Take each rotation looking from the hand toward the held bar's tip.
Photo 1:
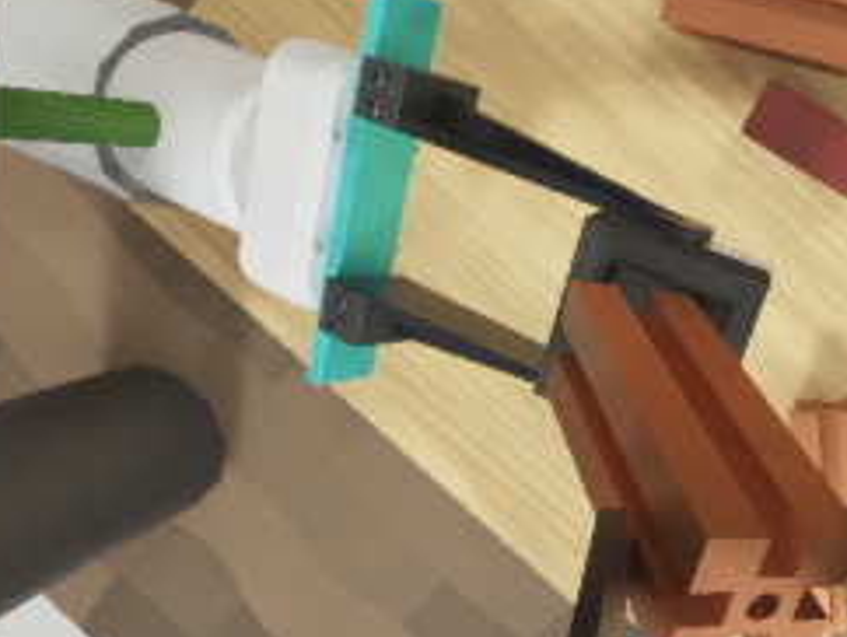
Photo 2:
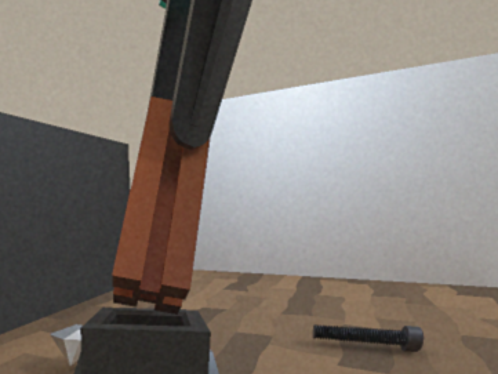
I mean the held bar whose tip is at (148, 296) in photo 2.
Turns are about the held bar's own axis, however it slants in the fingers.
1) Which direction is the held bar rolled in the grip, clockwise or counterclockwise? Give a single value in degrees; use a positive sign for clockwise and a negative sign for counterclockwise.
19

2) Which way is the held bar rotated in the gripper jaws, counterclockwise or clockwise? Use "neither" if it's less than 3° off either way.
clockwise
